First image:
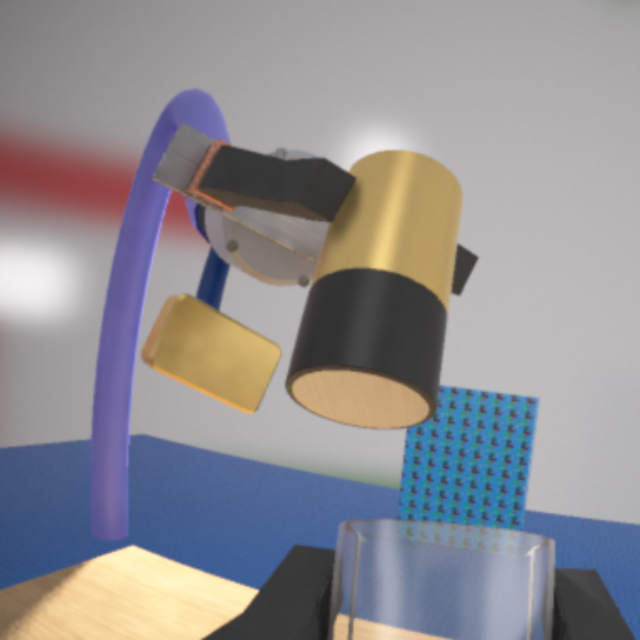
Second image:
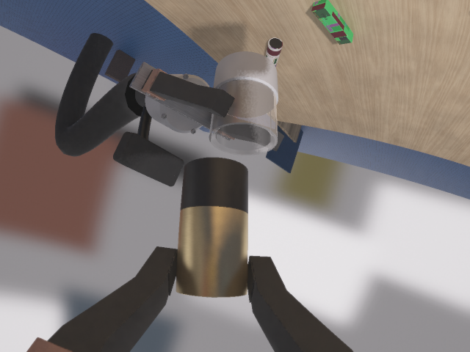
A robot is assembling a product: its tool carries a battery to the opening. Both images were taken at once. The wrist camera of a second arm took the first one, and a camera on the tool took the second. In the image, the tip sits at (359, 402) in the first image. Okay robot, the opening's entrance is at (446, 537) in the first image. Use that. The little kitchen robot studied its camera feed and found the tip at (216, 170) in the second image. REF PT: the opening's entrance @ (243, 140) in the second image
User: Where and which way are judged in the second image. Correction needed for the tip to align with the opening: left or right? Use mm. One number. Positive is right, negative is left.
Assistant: 14.0

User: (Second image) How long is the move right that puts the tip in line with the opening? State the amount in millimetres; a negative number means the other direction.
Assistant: 14.0

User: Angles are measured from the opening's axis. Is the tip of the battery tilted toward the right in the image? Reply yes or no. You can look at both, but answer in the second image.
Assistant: no

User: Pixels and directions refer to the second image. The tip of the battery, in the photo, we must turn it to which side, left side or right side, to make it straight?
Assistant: right

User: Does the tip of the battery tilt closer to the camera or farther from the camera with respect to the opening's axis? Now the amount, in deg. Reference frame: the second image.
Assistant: 2° farther

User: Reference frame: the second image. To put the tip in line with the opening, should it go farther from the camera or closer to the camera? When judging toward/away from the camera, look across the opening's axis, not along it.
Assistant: farther

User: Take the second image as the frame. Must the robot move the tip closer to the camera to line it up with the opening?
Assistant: no
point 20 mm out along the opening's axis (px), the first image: (454, 441)
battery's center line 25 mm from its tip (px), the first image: (378, 304)
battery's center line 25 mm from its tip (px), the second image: (213, 218)
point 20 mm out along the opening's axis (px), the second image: (241, 171)
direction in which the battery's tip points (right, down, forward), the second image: [0.02, -0.93, 0.37]
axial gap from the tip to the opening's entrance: 26.8 mm
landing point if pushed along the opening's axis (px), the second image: (220, 126)
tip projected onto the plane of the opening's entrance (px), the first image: (343, 527)
